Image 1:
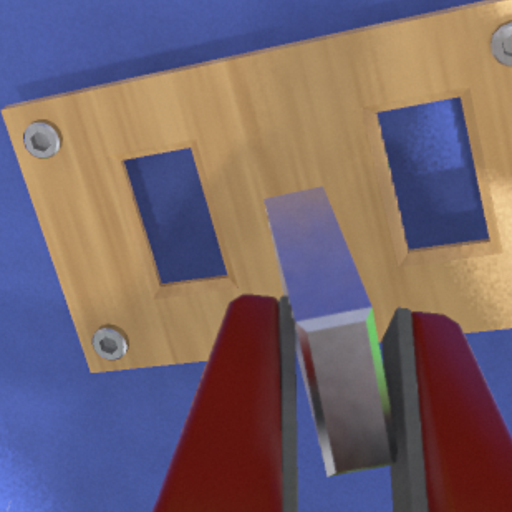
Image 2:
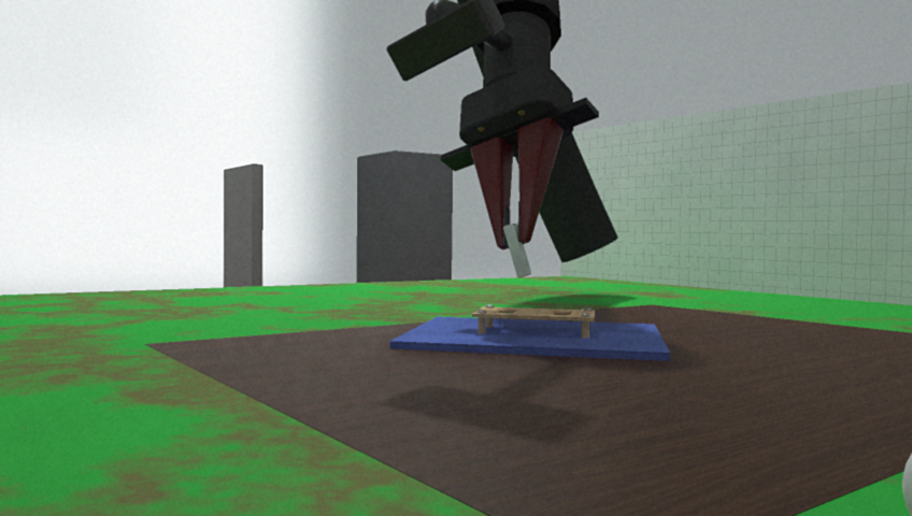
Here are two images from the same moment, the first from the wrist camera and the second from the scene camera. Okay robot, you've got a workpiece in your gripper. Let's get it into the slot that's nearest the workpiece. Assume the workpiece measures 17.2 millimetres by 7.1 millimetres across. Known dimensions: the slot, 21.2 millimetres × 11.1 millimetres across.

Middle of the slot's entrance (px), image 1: [432, 180]
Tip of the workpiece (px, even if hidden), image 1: [305, 255]
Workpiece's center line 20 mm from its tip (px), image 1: [327, 326]
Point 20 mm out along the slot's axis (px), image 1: [419, 243]
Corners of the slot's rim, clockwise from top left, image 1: [374, 115], [459, 99], [489, 245], [407, 256]
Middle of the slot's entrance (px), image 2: [505, 311]
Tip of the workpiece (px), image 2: [524, 276]
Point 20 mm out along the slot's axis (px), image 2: [505, 281]
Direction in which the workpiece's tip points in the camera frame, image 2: [0.27, 0.96, -0.03]
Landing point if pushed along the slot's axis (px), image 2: [524, 312]
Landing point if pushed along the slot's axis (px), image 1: [334, 180]

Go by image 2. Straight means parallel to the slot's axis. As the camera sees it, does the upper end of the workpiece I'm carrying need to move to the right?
Yes

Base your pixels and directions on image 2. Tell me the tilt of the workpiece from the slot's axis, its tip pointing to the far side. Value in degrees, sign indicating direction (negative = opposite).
-2.4

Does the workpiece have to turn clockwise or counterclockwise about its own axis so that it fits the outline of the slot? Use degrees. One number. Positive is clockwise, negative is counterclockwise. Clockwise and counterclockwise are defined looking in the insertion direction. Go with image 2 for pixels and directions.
-3.3

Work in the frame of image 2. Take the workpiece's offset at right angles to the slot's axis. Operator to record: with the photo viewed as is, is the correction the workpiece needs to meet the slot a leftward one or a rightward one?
Leftward

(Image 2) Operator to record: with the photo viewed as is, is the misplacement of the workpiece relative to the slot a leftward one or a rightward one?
Rightward

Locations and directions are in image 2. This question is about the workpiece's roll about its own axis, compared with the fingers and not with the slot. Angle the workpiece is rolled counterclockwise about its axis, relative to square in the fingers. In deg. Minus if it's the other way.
19.1

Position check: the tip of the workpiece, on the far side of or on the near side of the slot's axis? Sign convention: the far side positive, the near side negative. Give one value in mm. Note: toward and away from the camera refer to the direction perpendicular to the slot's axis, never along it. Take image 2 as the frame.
-3.8

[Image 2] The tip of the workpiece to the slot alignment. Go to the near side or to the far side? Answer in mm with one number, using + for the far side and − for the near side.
3.8
